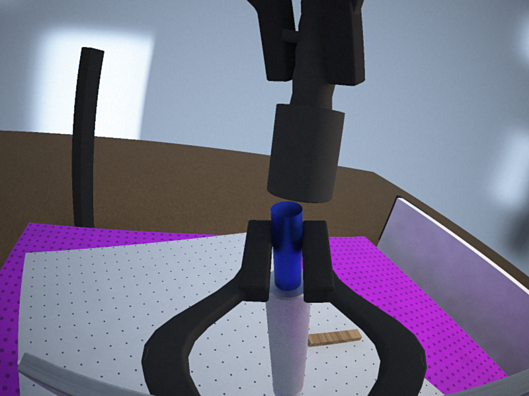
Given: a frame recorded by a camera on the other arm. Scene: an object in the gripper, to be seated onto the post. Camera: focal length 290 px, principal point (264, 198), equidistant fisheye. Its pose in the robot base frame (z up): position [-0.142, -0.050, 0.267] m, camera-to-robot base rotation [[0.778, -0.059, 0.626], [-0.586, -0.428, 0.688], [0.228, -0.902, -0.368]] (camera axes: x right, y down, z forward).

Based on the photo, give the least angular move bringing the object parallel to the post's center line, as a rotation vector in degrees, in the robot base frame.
[4, -15, 3]
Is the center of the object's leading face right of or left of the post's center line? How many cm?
right, 0.38 cm
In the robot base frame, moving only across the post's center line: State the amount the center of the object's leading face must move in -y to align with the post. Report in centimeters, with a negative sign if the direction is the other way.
-0.26
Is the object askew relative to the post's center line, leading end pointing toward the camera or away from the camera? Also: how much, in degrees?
toward, 13°
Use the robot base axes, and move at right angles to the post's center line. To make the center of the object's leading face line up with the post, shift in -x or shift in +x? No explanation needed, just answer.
-x
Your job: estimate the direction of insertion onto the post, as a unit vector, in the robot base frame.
[0.28, -0.09, -0.95]
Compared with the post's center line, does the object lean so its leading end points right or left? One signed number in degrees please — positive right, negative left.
-9
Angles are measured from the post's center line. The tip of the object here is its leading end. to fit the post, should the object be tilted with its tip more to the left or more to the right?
right
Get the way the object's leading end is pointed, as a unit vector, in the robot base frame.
[0.02, -0.16, -0.99]
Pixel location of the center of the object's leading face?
(299, 193)
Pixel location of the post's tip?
(286, 208)
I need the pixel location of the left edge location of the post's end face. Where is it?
(270, 209)
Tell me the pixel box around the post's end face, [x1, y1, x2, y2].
[270, 201, 302, 217]
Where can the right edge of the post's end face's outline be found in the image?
(302, 208)
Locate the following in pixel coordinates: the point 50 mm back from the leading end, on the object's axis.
(320, 22)
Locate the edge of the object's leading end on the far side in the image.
(297, 186)
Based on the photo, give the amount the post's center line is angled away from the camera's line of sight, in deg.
60°
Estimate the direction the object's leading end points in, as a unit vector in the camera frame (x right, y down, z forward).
[-0.11, 0.96, 0.27]
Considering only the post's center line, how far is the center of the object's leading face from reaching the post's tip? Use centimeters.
0.52 cm
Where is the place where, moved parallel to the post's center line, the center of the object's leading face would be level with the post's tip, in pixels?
(299, 209)
